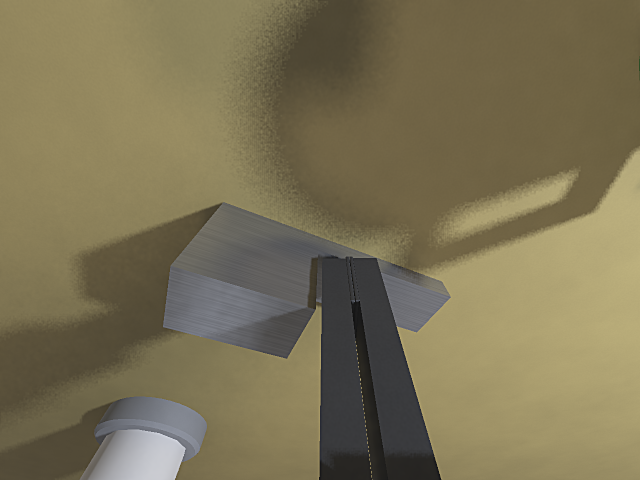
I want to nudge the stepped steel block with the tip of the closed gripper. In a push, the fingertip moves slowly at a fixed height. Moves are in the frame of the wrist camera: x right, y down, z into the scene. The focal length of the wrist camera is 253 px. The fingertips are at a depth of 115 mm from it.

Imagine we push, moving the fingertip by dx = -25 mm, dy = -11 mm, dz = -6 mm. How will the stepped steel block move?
It slides, and turns counterclockwise by about 20° (seen from above).

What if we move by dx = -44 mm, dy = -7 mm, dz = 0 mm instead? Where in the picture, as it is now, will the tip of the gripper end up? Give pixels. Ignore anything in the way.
(252, 260)

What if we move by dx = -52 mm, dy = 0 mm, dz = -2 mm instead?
(231, 277)

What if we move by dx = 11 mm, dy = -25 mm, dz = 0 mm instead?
(371, 222)
